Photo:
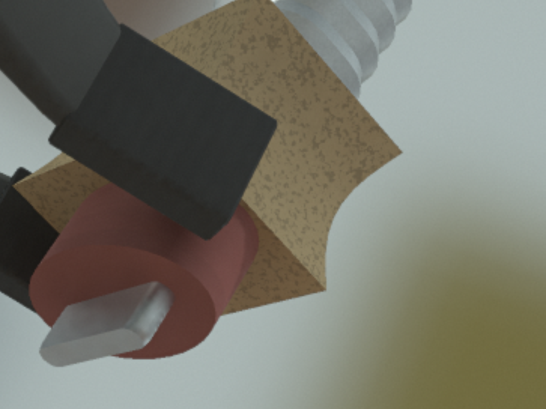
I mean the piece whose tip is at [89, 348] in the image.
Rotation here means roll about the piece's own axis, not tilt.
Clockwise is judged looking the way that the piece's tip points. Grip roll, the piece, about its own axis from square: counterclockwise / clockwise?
Counterclockwise

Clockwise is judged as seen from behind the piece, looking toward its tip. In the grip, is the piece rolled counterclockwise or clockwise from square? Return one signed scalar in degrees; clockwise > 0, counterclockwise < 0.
-18

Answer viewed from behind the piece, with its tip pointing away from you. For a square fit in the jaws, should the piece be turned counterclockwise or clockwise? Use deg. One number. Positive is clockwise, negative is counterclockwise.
18

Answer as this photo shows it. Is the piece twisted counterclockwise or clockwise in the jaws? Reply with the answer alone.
Clockwise

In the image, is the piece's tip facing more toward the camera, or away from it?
Toward
